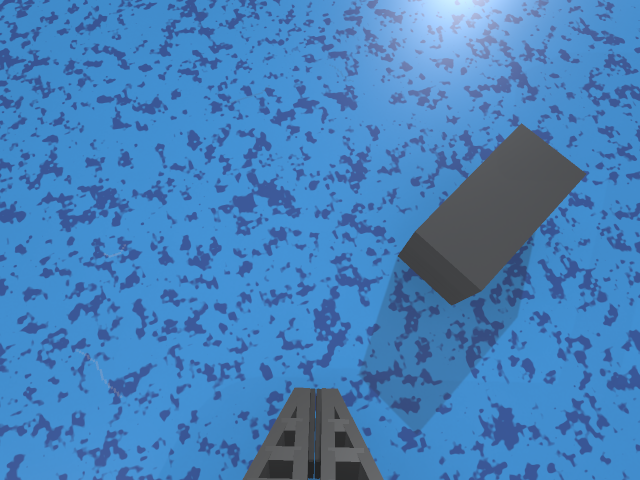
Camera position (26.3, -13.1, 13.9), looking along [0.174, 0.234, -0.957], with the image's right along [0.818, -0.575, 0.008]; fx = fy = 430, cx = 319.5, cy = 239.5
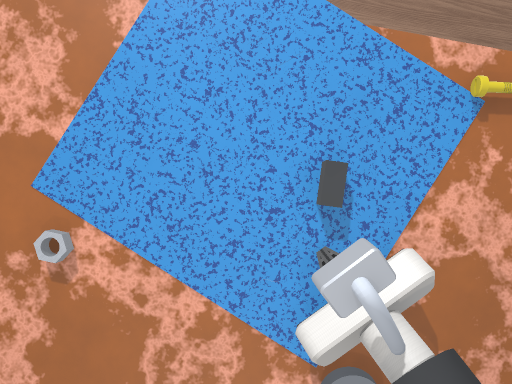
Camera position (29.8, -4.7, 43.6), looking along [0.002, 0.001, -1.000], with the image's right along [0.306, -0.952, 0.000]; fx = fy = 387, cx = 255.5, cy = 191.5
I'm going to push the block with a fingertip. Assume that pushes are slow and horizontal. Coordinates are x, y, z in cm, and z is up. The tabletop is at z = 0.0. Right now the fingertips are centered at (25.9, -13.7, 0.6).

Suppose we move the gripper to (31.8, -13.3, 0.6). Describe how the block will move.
It slides, and turns counterclockwise by about 15° (seen from above).
